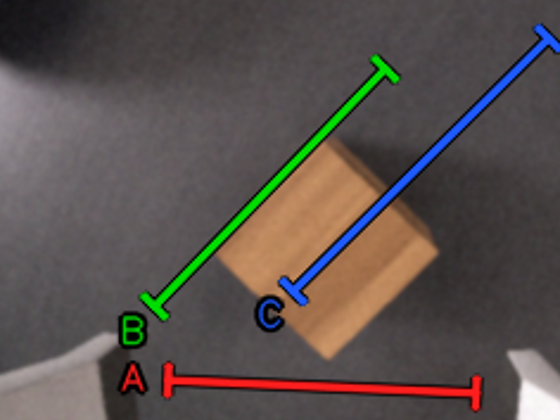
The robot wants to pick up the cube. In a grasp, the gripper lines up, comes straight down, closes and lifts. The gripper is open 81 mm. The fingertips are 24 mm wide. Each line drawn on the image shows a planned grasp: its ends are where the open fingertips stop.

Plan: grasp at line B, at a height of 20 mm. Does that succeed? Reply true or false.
true
